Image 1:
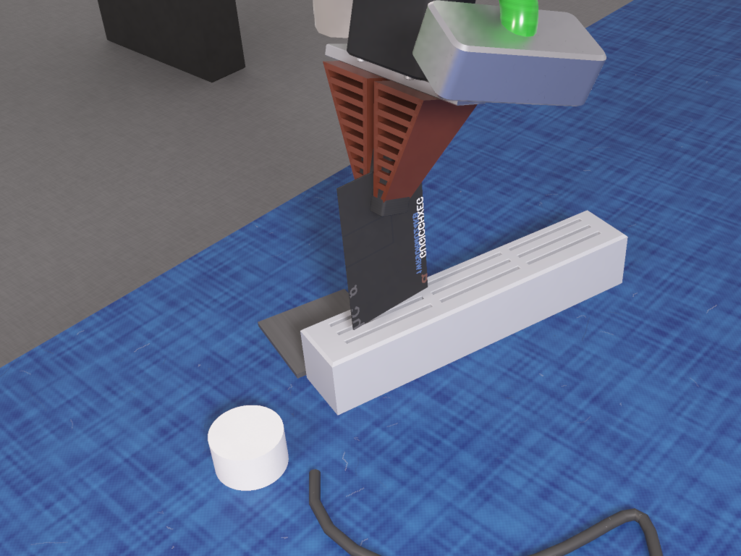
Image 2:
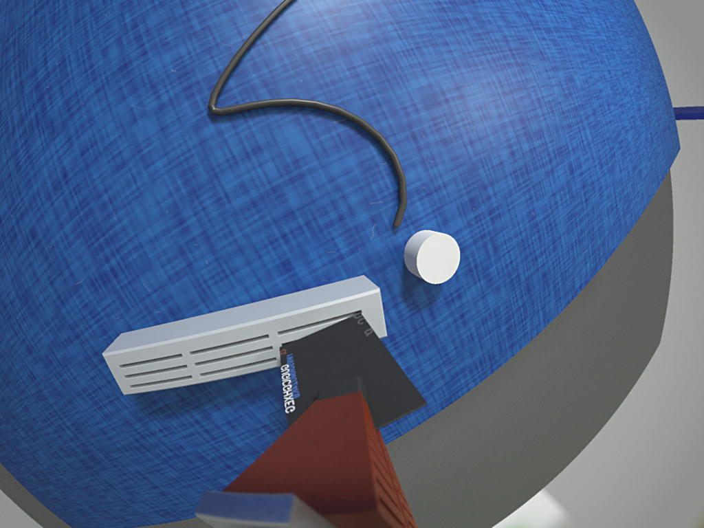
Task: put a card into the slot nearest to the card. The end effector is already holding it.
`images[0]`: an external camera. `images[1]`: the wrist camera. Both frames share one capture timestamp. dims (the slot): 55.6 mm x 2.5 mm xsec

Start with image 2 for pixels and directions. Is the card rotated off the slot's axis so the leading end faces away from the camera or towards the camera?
Towards

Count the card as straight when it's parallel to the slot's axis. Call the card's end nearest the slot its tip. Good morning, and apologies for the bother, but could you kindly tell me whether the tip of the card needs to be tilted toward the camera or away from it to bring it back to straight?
Away

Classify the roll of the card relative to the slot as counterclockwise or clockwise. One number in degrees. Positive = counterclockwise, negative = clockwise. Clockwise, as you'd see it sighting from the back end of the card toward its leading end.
10

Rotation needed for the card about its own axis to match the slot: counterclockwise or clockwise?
Clockwise

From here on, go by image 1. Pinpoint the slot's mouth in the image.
(389, 323)

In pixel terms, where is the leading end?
(391, 308)

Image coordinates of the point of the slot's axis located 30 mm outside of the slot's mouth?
(386, 279)

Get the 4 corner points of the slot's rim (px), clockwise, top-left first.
(344, 340), (430, 303), (432, 306), (346, 343)

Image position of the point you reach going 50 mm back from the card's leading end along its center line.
(384, 230)

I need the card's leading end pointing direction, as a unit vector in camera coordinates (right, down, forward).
[0.08, 0.82, 0.57]

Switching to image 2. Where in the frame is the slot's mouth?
(320, 323)

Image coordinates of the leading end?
(319, 330)

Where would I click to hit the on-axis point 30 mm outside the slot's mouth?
(329, 345)

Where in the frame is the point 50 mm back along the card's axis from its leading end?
(338, 379)

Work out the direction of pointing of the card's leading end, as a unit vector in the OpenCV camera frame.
[-0.27, -0.24, 0.93]

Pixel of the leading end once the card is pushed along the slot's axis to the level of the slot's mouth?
(317, 324)

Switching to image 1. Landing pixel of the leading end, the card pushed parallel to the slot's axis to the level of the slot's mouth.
(392, 321)

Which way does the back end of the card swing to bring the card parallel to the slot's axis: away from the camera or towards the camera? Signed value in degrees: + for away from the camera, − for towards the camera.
-2

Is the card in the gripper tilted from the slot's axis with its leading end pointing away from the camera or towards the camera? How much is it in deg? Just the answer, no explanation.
Towards, 2°
